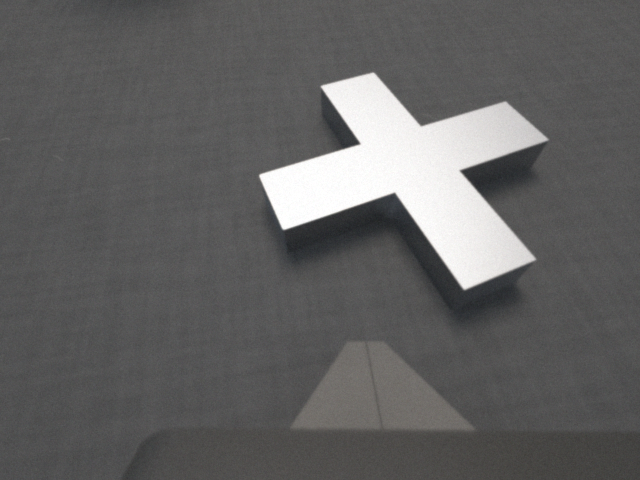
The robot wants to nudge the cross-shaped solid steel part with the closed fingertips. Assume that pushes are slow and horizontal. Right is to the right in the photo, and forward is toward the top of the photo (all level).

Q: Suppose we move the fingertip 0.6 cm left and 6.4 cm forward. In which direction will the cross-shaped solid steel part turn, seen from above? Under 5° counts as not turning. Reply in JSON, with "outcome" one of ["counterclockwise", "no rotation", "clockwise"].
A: {"outcome": "clockwise"}

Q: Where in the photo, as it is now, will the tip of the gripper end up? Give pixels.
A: [334, 176]

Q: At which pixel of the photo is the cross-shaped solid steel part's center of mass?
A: [405, 171]

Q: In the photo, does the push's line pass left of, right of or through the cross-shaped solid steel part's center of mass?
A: Left of it
